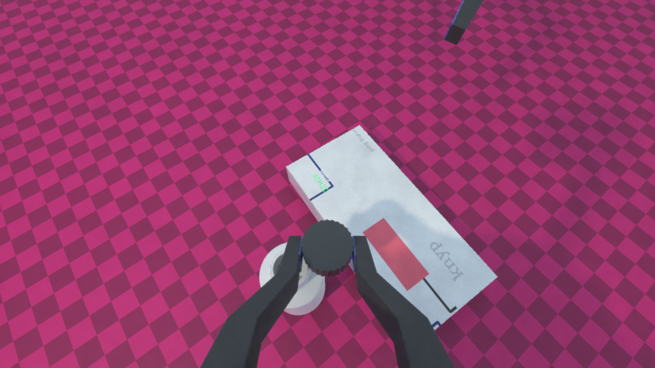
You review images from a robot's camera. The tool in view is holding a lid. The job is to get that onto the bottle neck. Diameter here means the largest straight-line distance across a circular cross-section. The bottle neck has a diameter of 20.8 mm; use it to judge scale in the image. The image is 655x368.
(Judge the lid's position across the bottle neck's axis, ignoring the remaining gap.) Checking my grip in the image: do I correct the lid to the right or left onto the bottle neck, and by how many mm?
Left, 20 mm

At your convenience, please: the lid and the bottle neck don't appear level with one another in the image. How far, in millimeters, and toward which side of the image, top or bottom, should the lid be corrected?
Toward the bottom, 7 mm
